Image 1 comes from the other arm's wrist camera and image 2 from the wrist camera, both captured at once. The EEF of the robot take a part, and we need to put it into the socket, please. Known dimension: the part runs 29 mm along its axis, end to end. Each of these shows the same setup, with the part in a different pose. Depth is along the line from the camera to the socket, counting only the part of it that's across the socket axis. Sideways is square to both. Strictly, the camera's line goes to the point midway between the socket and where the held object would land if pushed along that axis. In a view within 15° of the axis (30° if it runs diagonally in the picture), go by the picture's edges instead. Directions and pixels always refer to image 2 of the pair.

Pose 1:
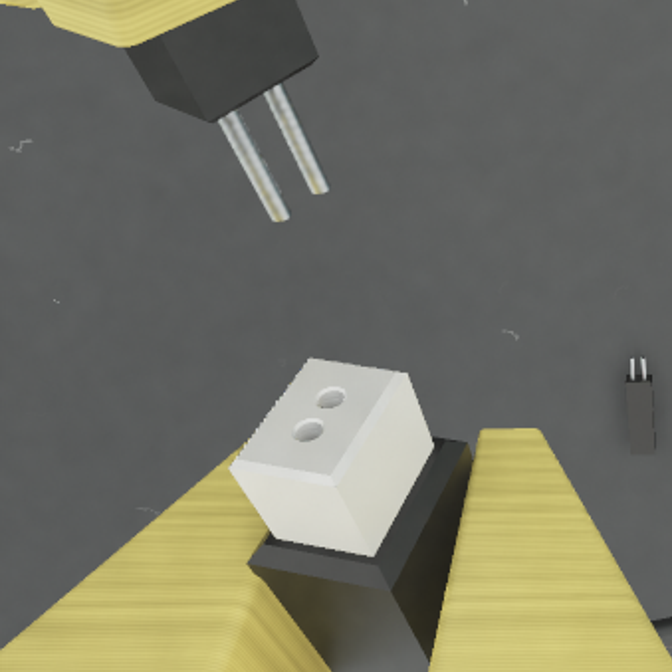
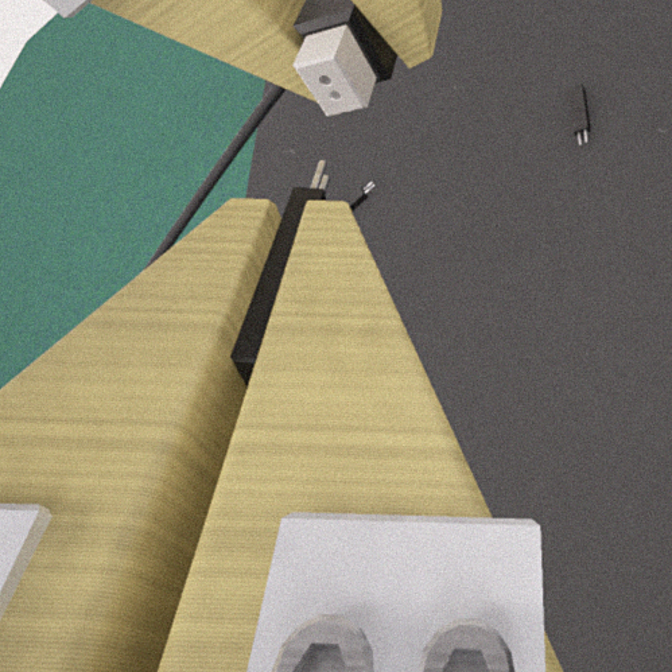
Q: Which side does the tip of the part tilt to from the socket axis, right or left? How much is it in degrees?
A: 0°

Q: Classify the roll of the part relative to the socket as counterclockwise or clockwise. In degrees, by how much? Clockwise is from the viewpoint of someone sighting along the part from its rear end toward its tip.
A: clockwise, 20°

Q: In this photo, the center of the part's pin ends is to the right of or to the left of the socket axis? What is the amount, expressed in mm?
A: right, 2.8 mm

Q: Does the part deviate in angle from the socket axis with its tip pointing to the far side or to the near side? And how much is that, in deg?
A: far side, 4°
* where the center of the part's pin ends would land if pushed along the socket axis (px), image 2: (343,115)

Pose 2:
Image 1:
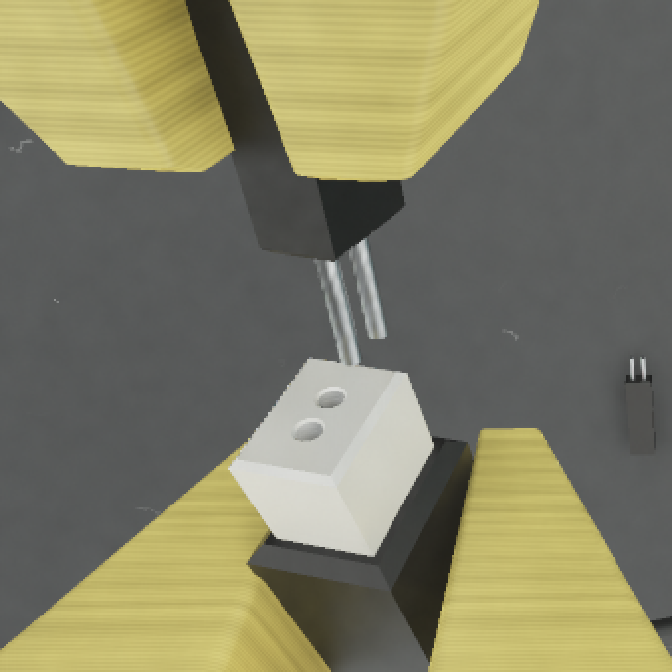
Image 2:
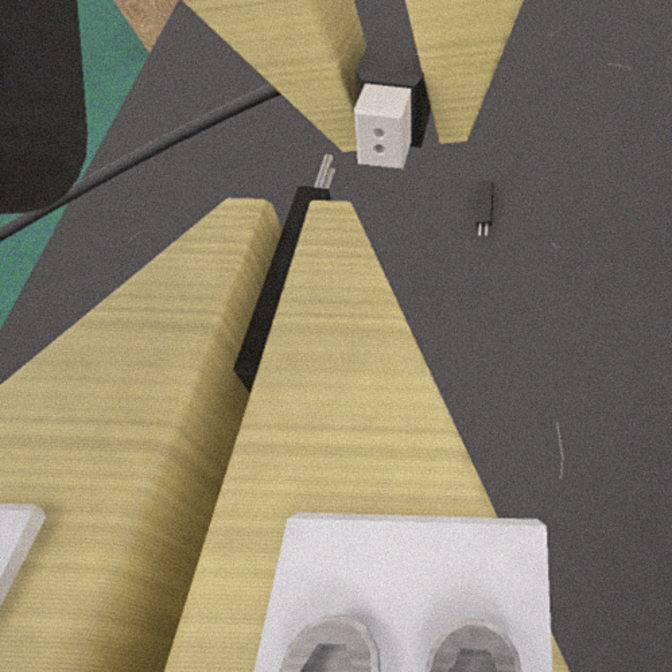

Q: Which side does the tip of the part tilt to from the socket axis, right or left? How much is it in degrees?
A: left, 4°

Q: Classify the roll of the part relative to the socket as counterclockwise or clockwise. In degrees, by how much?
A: clockwise, 1°

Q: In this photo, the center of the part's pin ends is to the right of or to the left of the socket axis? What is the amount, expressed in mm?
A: left, 4.7 mm

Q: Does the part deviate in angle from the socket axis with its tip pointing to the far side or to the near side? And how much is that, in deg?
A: near side, 11°
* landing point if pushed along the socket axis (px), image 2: (342,136)

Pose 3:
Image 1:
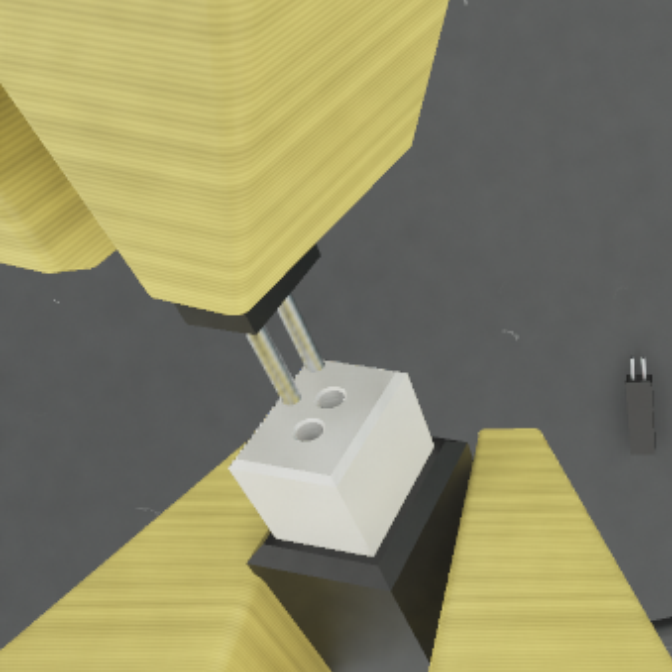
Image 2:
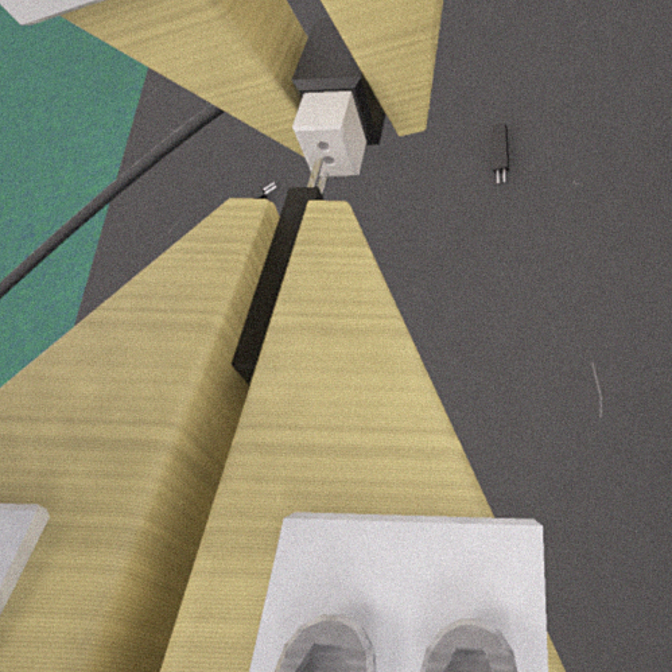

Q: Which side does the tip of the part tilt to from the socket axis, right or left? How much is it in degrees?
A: 0°

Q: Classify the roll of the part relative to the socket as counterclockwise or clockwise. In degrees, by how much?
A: 0°

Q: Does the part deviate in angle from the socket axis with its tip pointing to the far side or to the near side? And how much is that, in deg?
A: 0°
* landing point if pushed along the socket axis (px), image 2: (326,153)

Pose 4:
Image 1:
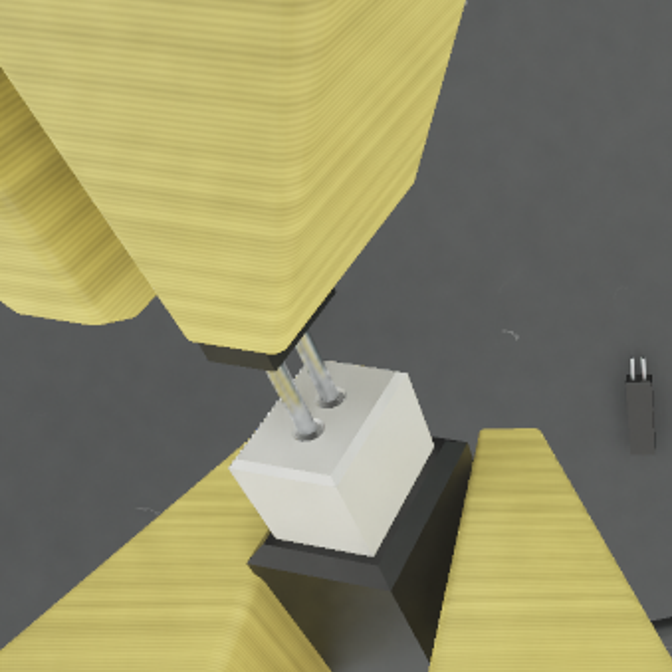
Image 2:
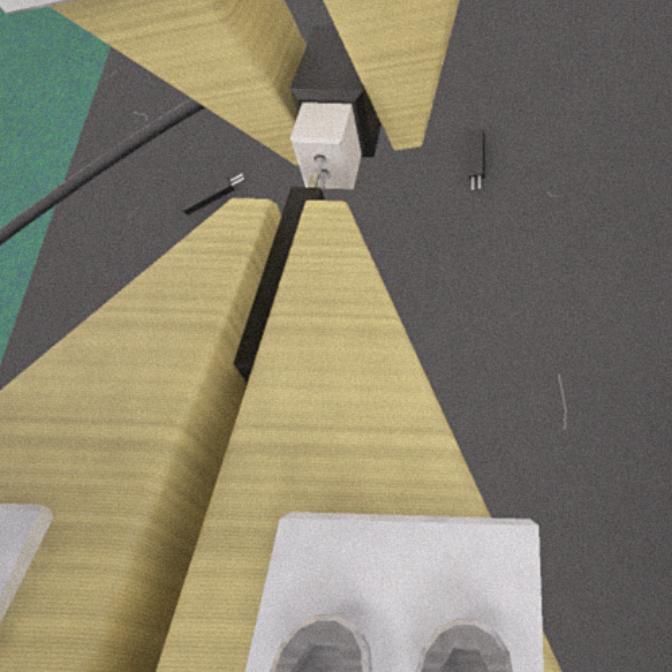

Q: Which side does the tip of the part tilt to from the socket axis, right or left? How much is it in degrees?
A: 0°

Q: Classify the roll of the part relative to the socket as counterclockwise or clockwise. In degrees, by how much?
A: 0°

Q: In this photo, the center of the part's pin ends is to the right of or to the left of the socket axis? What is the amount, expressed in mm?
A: 0.0 mm

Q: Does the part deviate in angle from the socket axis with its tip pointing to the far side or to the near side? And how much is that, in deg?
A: 0°
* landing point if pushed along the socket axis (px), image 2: (322,166)

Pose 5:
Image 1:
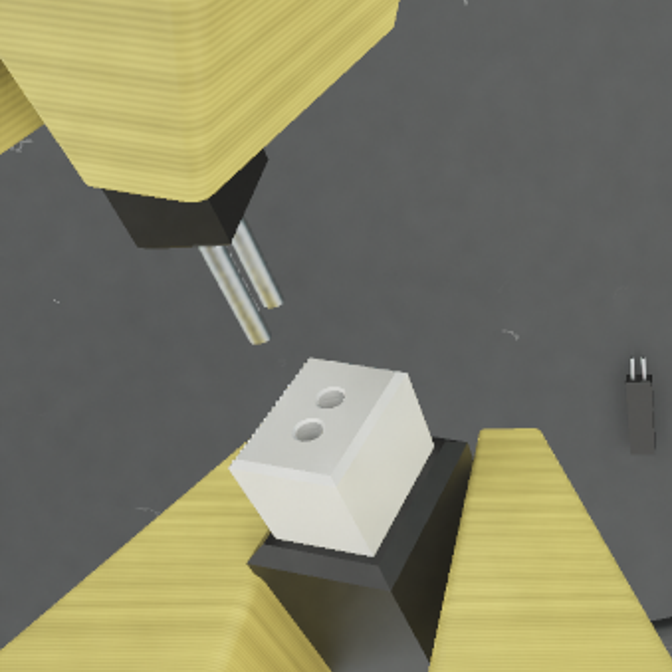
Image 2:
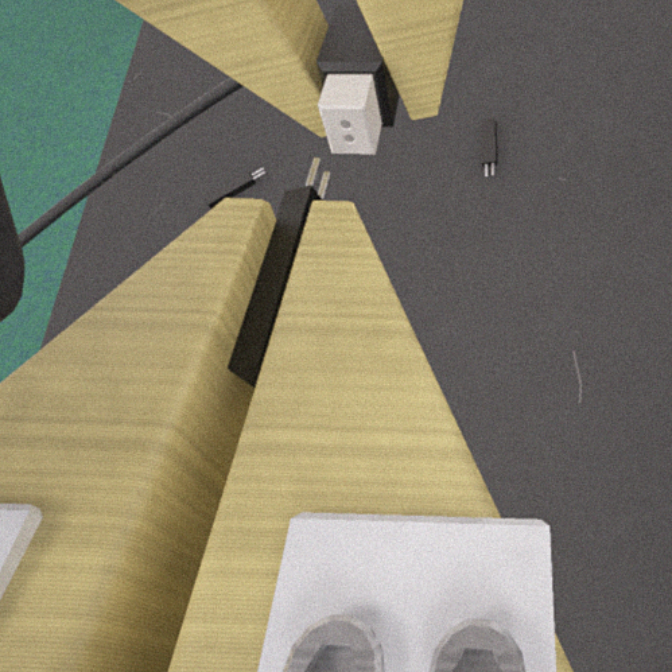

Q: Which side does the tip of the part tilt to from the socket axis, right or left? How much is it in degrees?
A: 0°

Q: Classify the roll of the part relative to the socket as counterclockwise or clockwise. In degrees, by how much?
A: counterclockwise, 17°

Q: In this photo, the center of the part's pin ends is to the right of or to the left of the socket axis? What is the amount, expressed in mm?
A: left, 1.9 mm

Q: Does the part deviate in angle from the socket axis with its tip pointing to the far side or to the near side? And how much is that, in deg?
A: 0°
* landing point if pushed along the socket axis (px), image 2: (335,123)
